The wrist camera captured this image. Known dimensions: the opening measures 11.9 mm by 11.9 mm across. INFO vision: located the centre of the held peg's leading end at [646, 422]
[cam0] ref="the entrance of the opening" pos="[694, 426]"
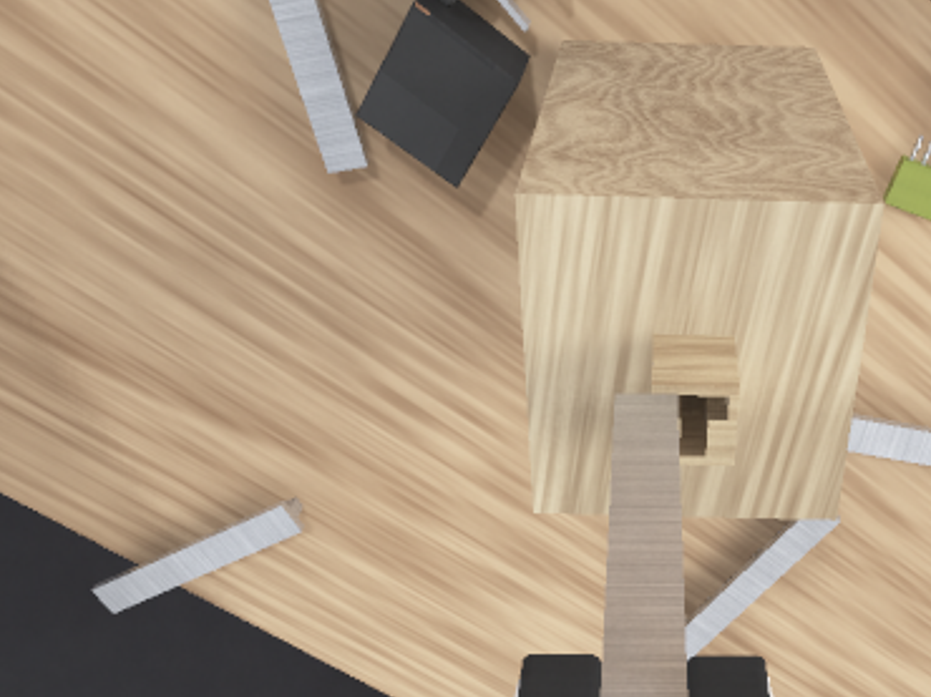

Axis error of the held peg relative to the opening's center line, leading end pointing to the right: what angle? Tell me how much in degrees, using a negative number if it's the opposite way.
0
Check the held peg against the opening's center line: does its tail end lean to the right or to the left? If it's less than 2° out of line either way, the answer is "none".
none
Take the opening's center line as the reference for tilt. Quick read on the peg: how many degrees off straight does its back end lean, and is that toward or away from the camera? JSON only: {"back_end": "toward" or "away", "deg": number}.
{"back_end": "away", "deg": 2}
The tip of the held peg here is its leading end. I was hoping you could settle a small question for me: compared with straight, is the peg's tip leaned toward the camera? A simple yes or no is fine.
Yes
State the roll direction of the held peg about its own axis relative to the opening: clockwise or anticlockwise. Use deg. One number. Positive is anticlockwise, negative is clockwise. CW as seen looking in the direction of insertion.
1
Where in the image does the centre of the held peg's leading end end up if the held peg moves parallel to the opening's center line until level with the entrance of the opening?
[646, 421]
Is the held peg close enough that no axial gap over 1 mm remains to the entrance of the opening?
Yes
